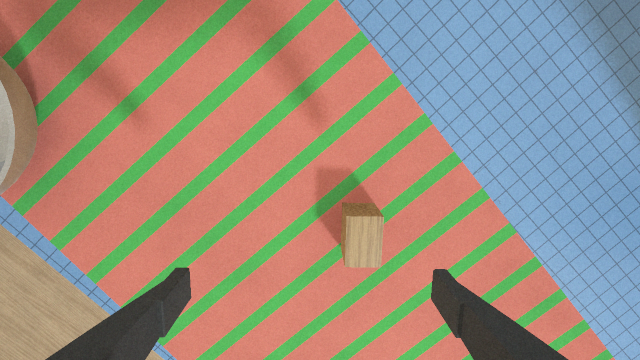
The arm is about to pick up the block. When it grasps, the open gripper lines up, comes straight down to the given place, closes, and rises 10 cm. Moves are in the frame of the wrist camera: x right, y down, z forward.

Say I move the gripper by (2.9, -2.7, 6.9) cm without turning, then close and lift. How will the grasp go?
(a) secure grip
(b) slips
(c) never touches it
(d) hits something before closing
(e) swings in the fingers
a
